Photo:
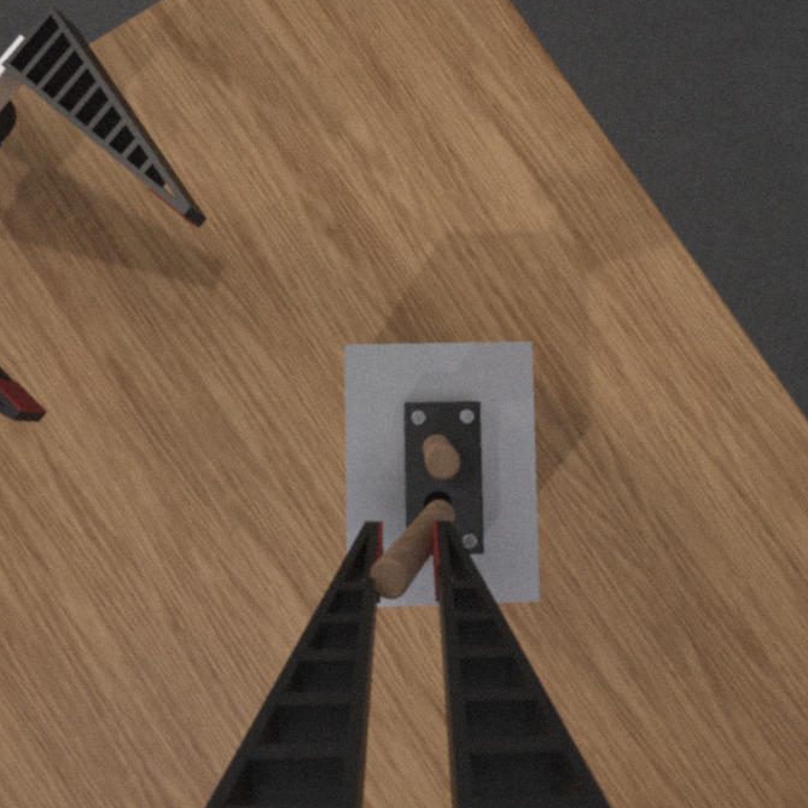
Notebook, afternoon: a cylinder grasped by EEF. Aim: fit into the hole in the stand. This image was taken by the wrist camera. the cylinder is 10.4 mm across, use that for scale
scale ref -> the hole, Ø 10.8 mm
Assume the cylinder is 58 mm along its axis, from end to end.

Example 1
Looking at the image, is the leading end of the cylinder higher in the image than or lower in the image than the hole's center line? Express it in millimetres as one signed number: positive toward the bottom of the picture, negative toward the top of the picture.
0.1
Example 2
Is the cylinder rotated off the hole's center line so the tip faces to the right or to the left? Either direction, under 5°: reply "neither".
Right
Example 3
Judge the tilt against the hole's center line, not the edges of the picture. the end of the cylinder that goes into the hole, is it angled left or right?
right
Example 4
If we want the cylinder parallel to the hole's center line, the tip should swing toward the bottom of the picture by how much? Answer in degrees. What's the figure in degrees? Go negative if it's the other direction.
5
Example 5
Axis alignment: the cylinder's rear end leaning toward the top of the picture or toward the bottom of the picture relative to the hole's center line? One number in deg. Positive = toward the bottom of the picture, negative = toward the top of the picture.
5
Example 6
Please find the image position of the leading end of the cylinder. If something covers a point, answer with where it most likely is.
x=440, y=514
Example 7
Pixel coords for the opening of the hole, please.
x=438, y=505
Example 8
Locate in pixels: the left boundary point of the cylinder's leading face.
x=427, y=513
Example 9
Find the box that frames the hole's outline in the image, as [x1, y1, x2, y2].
[423, 490, 452, 520]
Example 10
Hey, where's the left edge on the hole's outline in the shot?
x=423, y=505
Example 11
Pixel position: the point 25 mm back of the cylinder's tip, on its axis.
x=422, y=537
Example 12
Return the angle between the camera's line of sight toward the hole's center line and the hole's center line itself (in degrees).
11
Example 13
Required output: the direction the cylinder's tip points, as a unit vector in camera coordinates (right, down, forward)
[0.24, -0.02, 0.97]
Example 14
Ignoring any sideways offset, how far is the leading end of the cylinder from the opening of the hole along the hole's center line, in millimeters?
Can't tell exactly from nearly end-on: probably 4 to 28 mm. A look from the side would help.
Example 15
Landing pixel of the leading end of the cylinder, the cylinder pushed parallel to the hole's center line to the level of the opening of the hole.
x=438, y=505
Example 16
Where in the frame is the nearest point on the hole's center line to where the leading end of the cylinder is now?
x=440, y=514
